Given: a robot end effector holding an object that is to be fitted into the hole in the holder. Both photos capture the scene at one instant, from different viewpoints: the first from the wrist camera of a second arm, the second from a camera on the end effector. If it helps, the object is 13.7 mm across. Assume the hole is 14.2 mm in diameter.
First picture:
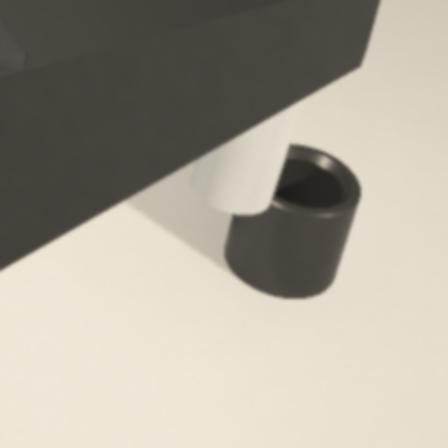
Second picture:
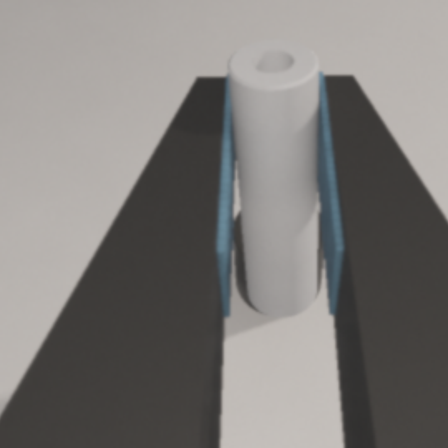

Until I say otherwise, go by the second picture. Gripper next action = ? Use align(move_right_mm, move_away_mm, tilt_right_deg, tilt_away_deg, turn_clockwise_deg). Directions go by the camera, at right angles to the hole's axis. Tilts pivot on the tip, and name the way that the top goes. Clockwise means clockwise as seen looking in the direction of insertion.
align(-0.8, 15.6, 2, -5, 0)
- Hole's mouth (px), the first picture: x=303, y=177
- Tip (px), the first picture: x=230, y=189
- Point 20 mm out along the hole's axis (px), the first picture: x=331, y=80
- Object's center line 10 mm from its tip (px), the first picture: x=246, y=139
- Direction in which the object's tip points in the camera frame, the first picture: [-0.24, 0.86, 0.44]
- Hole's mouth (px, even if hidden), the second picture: x=279, y=228
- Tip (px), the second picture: x=282, y=288
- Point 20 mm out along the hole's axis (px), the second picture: x=279, y=164
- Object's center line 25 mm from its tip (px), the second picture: x=278, y=196
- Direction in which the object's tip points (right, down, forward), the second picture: [0.03, 0.81, 0.59]
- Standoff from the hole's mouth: 1.1 mm
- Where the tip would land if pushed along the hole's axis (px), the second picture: x=282, y=291
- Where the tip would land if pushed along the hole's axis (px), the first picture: x=228, y=195
